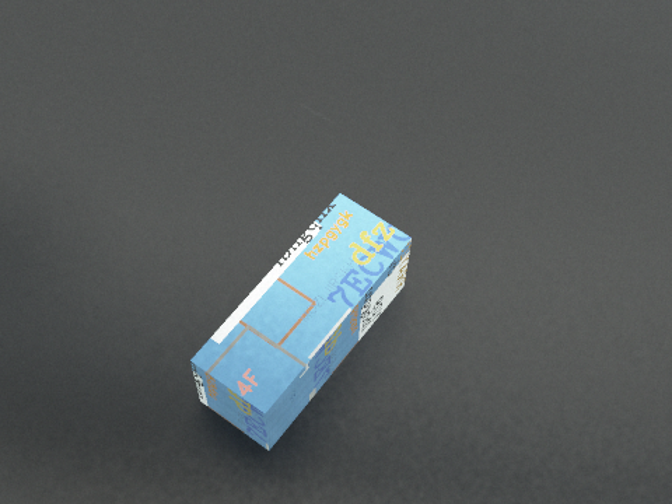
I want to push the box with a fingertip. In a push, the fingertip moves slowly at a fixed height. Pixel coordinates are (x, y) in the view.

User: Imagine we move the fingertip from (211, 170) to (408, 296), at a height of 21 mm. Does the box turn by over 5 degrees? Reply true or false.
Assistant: true
